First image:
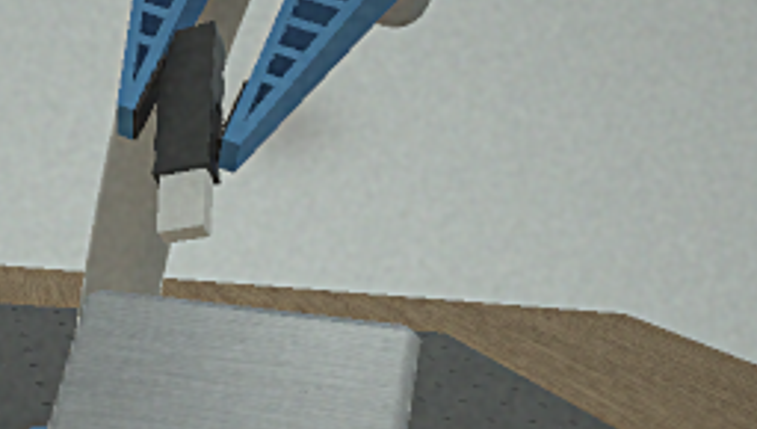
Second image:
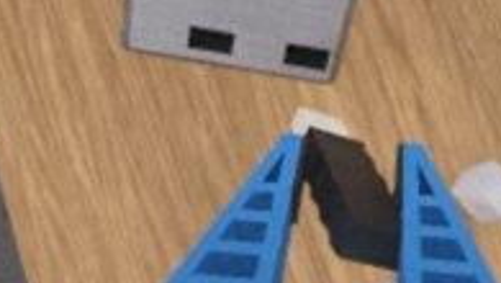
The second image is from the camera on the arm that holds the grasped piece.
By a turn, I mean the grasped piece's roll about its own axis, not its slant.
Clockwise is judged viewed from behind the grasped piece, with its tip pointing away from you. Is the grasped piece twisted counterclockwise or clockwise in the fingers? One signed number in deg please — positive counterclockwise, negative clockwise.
-22

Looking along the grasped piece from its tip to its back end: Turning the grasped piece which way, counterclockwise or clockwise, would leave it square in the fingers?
clockwise

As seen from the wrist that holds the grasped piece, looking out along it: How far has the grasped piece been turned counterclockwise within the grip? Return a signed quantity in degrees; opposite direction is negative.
-22
